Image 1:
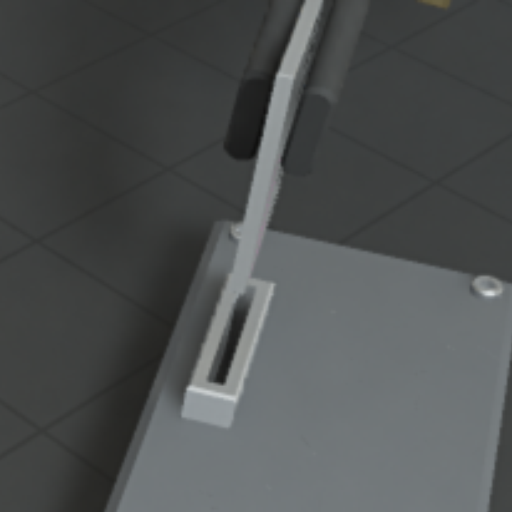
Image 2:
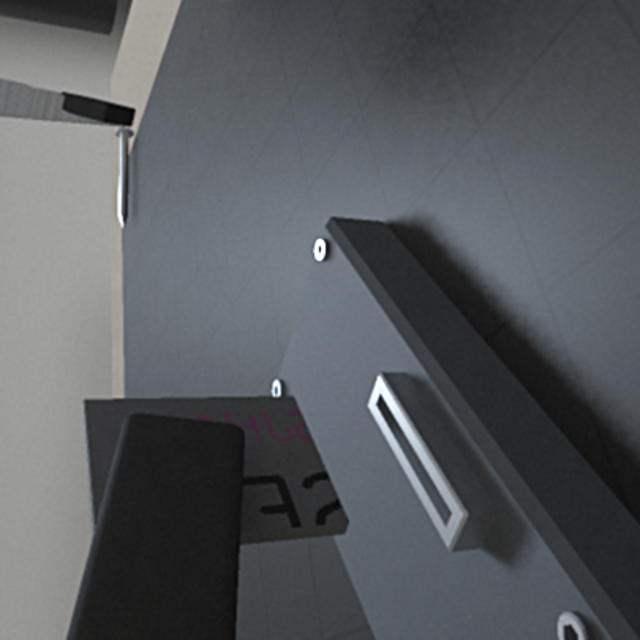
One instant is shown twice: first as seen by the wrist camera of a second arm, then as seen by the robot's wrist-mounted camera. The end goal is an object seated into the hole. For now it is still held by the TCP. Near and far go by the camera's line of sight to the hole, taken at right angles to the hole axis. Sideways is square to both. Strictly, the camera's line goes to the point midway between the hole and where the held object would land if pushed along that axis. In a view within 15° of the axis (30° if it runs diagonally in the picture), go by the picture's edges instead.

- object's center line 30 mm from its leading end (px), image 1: (299, 43)
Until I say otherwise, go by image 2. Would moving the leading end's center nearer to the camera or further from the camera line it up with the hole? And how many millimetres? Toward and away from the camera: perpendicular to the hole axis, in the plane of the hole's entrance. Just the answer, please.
nearer, 0.1 mm
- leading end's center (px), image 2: (318, 458)
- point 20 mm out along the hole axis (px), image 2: (288, 460)
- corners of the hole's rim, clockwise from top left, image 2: (380, 392), (452, 513), (446, 527), (375, 404)
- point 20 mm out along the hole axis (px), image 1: (259, 215)
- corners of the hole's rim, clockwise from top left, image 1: (240, 282), (257, 286), (224, 385), (205, 381)
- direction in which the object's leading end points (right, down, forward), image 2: [0.91, 0.11, 0.41]
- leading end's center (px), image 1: (252, 244)
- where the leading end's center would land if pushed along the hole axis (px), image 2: (409, 453)
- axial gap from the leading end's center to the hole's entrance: 15.4 mm
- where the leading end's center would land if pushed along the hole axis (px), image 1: (232, 333)
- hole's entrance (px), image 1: (232, 332)
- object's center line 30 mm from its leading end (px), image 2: (103, 470)
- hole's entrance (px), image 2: (410, 453)
